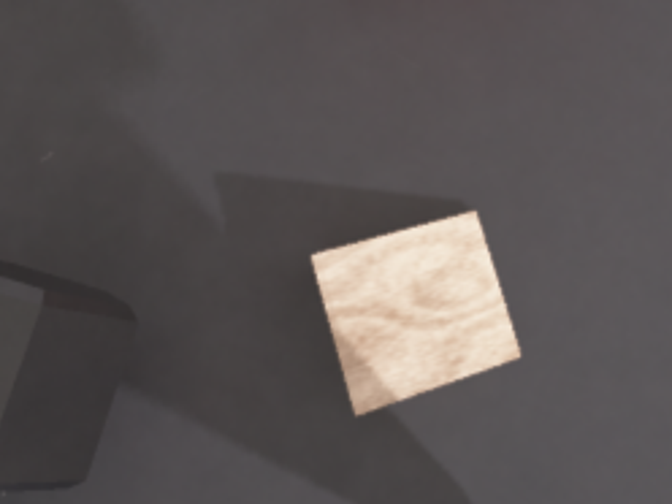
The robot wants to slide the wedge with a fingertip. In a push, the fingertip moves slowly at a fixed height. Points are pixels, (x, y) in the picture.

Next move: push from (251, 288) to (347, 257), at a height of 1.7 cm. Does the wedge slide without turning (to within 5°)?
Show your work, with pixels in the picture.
In the picture, it goes mostly right.
The center of mass is at (397, 313).
The push's line passes above the center of mass.
Pushing right, above the center of mass, turns it clockwise.
Answer: No
